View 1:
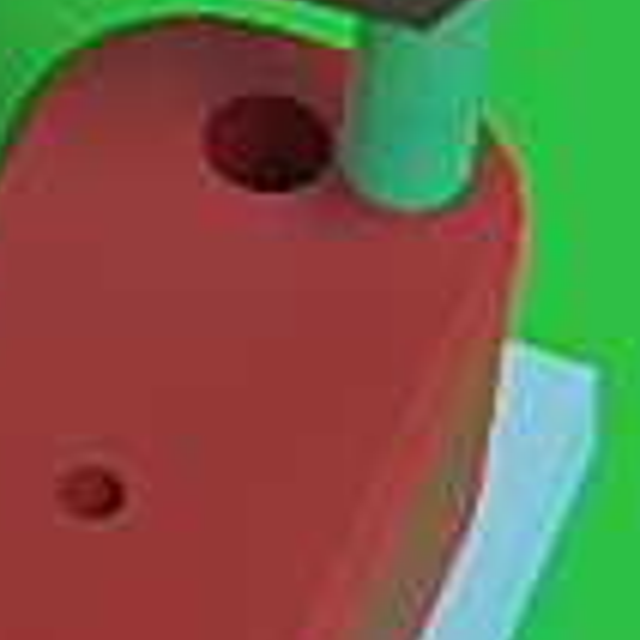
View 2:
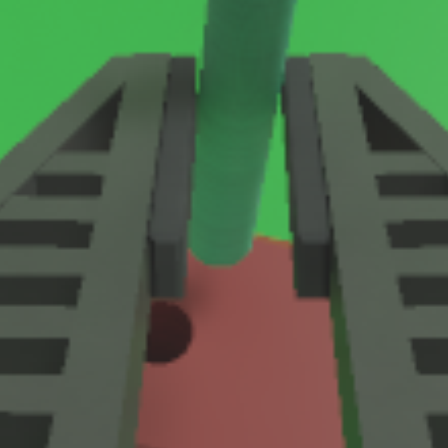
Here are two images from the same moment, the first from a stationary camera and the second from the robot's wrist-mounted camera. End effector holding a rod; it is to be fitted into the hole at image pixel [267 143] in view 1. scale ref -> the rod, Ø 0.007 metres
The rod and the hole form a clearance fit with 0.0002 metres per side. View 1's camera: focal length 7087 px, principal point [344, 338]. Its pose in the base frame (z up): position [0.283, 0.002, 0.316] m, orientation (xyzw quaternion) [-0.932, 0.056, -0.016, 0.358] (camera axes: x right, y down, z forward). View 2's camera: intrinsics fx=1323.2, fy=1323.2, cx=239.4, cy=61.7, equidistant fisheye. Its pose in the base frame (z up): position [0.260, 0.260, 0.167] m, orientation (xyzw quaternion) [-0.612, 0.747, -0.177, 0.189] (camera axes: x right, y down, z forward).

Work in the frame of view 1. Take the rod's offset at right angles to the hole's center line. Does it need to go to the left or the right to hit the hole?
left
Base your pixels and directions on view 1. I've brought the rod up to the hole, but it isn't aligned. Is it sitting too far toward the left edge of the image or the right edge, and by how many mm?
The right edge, 7.5 mm
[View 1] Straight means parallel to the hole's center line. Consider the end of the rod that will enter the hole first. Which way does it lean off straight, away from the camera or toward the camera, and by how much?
Away from the camera, 7°
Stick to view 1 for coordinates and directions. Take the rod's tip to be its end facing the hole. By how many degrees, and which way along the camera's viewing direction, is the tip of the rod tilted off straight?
7° away from the camera
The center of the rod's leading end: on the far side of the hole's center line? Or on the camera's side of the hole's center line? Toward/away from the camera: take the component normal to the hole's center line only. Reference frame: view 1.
Camera's side
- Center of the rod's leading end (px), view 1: [405, 153]
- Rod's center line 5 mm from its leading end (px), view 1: [412, 99]
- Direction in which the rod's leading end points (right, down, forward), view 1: [-0.07, 0.55, 0.83]
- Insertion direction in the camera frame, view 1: [-0.08, 0.64, 0.76]
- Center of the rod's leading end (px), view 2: [219, 237]
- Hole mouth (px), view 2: [159, 332]
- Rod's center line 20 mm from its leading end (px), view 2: [233, 136]
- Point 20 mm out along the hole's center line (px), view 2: [139, 247]
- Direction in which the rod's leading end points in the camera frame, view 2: [-0.07, 0.57, 0.82]
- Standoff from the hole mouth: 7.9 mm
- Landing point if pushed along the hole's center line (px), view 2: [223, 270]
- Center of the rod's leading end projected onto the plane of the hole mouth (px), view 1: [392, 249]
